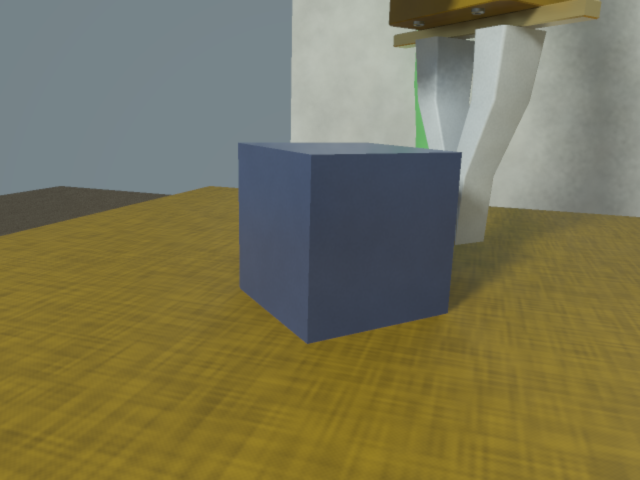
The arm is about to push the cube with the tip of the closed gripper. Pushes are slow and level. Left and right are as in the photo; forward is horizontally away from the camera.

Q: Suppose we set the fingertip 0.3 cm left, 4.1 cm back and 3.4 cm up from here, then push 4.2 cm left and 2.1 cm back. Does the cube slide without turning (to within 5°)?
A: No.
